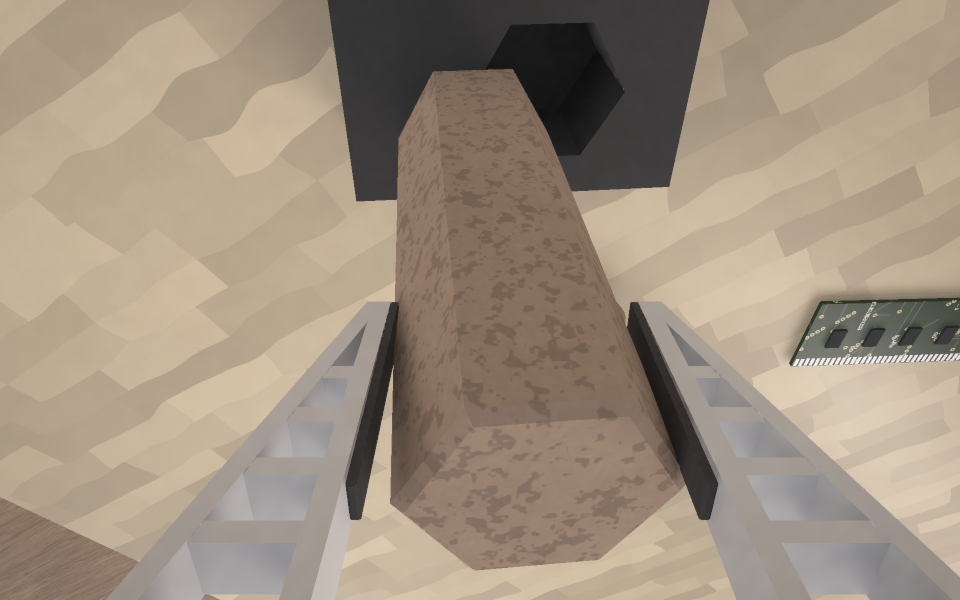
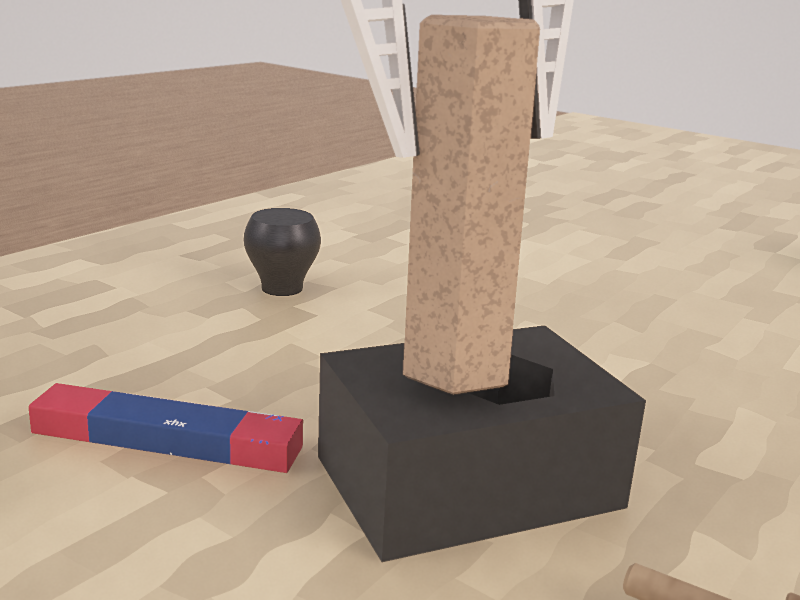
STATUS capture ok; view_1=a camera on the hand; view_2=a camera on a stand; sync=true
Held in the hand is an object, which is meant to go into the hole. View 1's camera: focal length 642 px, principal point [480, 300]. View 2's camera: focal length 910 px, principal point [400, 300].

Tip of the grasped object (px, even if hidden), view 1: [473, 132]
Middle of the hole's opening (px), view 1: [547, 94]
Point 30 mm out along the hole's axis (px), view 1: [579, 168]
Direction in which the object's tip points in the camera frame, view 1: [-0.09, -0.62, 0.78]
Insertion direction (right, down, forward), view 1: [-0.09, -0.64, 0.76]
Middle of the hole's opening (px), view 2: [500, 376]
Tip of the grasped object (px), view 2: [456, 371]
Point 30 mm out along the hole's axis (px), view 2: [512, 267]
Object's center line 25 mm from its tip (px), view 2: [463, 274]
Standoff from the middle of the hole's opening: 6 mm
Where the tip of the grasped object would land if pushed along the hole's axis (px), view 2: [455, 392]
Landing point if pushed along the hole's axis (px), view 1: [470, 119]

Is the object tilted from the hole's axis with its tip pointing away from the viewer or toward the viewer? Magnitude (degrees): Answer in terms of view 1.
1.5° away

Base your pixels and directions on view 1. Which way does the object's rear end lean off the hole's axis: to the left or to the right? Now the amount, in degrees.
0.4° right

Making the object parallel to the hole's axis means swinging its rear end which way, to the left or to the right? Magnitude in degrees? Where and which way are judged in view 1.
0.4° left

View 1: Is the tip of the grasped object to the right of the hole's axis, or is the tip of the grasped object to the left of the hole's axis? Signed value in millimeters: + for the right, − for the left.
-16

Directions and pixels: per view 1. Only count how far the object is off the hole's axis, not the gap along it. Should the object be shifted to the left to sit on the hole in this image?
No

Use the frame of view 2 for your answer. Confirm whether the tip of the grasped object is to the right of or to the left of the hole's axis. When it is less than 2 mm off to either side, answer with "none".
Left

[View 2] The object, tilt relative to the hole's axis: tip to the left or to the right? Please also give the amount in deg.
0.8° right
